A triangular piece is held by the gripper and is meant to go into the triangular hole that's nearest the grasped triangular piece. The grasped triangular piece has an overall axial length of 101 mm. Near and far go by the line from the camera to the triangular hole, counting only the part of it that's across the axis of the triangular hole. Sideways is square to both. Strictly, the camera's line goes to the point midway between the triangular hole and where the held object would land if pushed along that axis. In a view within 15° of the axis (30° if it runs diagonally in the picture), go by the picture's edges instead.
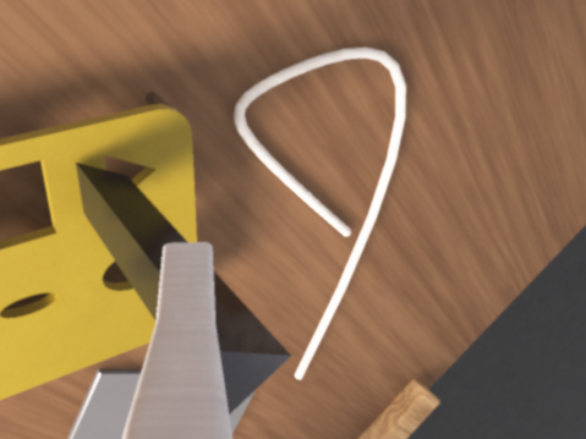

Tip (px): [95, 184]
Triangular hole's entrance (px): [124, 177]
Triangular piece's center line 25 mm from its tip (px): [120, 215]
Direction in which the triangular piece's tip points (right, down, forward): [-0.44, -0.39, 0.81]
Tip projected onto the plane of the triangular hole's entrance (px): [95, 183]

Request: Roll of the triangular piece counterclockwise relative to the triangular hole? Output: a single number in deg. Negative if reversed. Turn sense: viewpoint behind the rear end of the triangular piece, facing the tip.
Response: 0.0

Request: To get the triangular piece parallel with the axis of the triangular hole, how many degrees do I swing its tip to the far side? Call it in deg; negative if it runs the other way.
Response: -1.0

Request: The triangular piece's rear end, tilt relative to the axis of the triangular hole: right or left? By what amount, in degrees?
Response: 1.3° right

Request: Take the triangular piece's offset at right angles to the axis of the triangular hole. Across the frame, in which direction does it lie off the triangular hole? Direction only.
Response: left

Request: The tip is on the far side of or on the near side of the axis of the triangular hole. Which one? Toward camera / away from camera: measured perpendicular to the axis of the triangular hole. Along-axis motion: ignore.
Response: Near side

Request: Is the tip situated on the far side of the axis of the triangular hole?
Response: No
